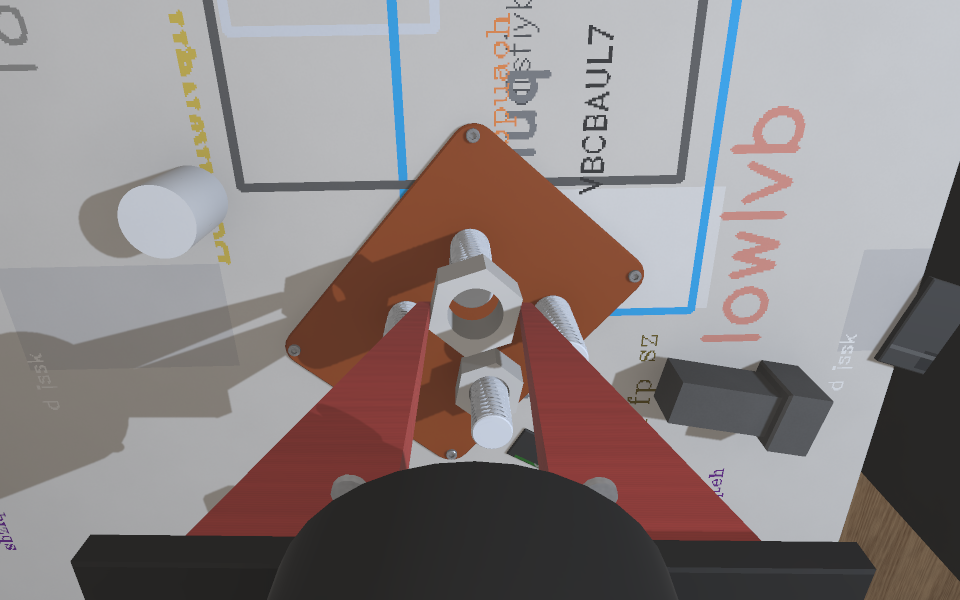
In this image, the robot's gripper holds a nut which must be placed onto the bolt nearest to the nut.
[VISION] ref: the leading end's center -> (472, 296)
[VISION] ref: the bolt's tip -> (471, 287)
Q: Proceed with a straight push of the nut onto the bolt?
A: No. Tilt the nut's back end 2 degrees to the left, pivoting on its leading end. Then push it straight on.

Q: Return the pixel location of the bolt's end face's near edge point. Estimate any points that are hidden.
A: (471, 267)

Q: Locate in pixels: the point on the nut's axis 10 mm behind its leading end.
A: (474, 309)

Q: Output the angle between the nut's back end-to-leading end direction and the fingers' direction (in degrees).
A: 4

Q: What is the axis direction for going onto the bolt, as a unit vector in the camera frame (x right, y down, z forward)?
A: [-0.02, -0.41, 0.91]

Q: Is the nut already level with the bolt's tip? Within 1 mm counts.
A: No

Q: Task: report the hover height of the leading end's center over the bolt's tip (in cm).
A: 0.76

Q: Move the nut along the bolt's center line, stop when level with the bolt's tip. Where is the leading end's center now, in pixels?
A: (472, 287)
